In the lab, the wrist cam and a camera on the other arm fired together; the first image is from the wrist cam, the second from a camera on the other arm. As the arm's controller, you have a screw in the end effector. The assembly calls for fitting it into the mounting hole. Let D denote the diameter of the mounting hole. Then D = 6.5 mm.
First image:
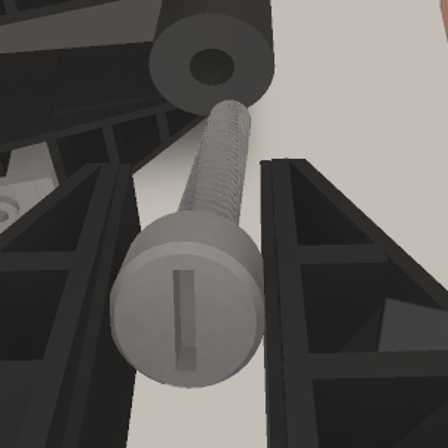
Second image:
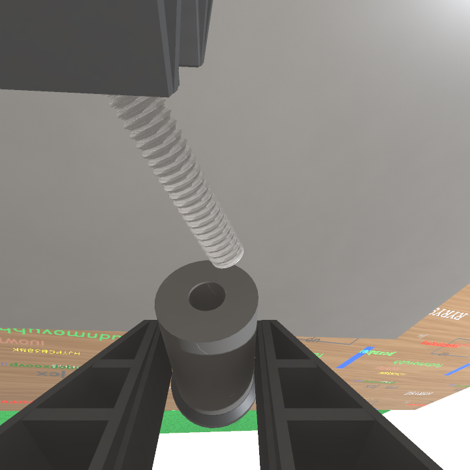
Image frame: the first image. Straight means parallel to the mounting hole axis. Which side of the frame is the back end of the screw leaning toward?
Left
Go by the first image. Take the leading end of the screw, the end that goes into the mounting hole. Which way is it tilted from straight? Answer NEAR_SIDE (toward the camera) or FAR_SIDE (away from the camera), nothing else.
FAR_SIDE
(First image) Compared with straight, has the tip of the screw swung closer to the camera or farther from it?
farther
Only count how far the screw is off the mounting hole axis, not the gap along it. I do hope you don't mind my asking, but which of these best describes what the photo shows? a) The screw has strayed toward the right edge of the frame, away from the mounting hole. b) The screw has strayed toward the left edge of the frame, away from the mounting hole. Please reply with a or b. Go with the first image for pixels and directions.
a
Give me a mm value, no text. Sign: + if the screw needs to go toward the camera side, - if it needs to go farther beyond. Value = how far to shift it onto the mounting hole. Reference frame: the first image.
3
